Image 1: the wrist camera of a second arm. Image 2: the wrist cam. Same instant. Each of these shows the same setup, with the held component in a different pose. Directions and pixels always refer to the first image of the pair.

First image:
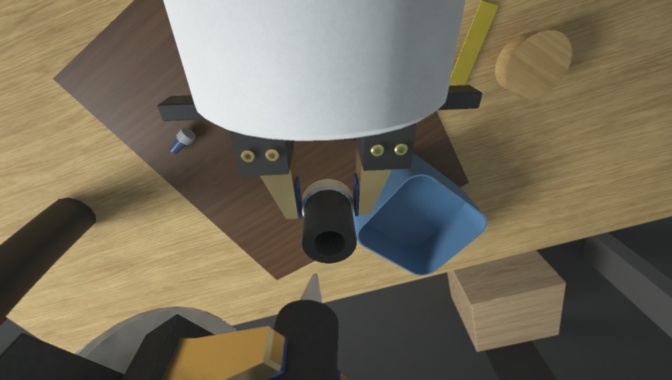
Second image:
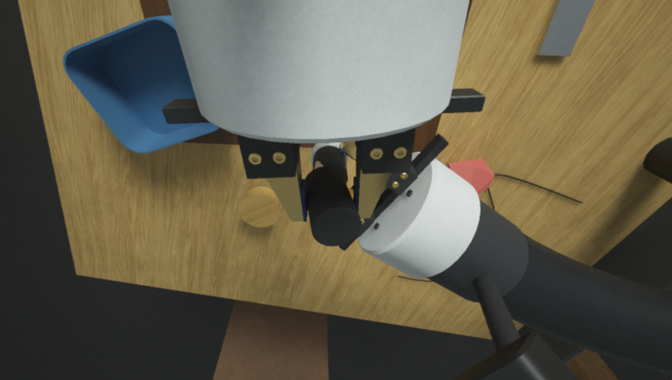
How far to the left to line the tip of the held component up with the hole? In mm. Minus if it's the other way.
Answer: -6.0

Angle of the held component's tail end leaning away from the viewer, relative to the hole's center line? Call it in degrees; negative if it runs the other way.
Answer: -7

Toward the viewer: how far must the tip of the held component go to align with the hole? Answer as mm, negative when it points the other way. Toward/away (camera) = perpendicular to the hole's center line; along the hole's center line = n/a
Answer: 13.4

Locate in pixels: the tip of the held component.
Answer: [315, 275]

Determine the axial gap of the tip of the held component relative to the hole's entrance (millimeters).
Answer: 4.0

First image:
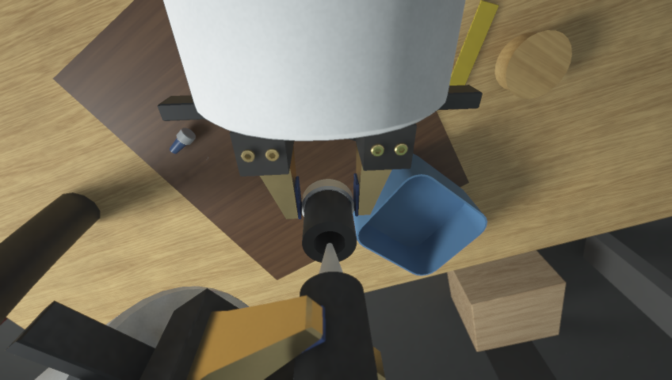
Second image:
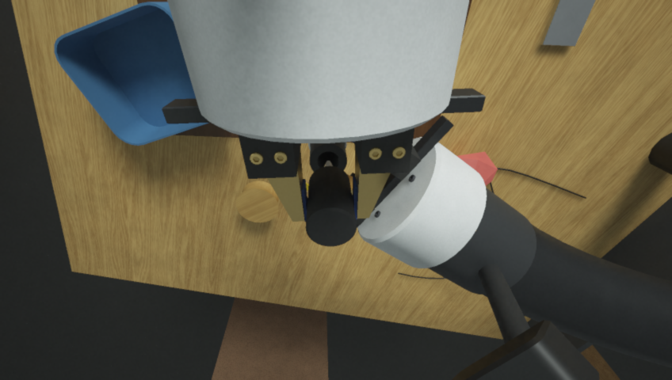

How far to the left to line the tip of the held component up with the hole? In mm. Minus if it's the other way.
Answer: 0.0

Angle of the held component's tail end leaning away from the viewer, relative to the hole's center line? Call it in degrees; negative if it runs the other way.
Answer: 0

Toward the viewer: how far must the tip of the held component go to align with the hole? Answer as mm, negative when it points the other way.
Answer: 0.0

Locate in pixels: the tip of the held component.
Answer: [329, 245]

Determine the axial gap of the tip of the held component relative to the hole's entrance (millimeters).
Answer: 1.0

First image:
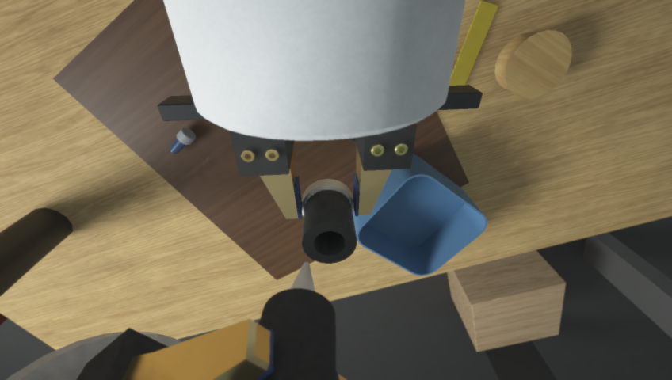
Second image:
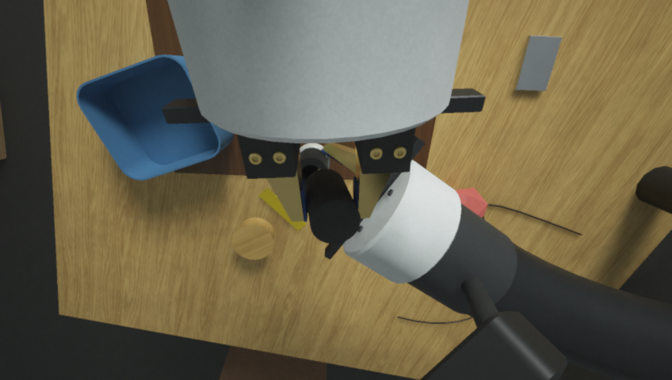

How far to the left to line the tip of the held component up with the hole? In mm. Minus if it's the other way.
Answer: -8.7

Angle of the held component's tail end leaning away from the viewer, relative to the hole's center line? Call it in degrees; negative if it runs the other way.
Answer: -7

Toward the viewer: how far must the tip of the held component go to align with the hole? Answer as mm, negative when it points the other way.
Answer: -0.4

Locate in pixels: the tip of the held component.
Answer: [306, 264]

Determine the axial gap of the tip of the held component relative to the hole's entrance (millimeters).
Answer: 11.5

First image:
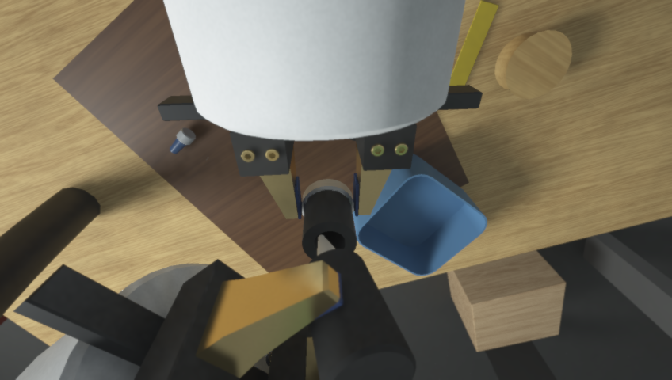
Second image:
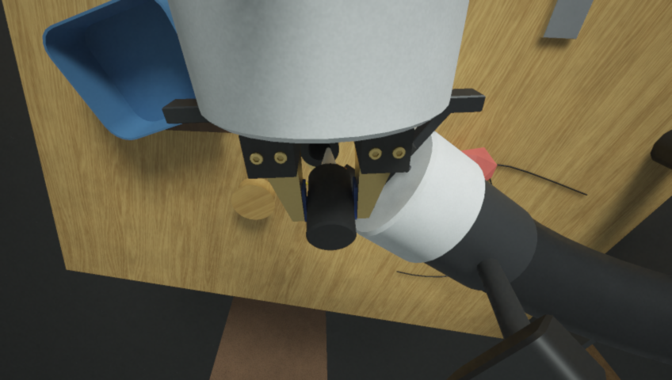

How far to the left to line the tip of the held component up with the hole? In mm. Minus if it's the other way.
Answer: -3.2

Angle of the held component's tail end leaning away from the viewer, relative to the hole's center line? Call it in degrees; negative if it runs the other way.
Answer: -8

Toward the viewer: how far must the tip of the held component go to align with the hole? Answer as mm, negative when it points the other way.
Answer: -3.7

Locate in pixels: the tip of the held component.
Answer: [321, 237]

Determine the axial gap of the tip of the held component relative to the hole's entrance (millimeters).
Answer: 0.4
